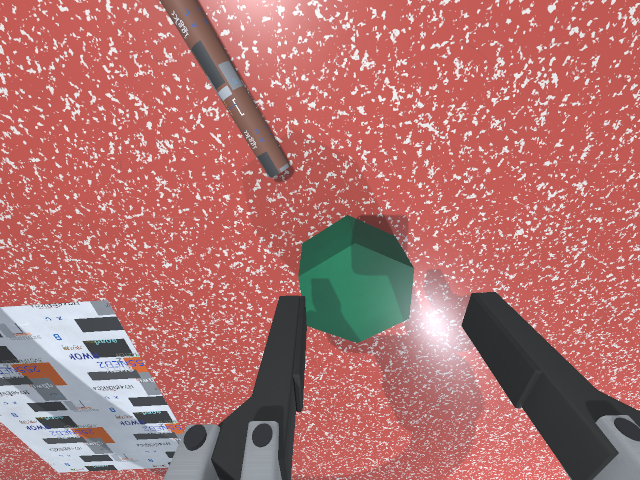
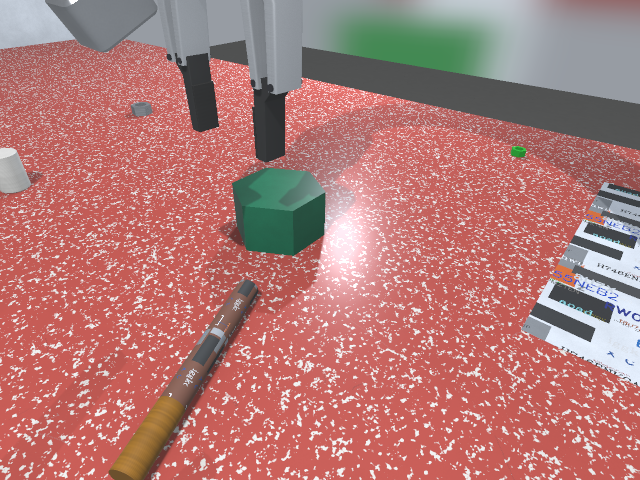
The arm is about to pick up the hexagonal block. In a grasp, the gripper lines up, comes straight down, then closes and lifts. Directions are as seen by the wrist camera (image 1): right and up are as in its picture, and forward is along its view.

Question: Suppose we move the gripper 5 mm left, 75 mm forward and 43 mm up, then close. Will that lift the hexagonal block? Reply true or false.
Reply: false

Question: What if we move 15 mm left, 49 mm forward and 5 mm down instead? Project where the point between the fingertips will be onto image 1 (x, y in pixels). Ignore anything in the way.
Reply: (340, 297)

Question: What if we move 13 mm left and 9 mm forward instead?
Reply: (351, 305)
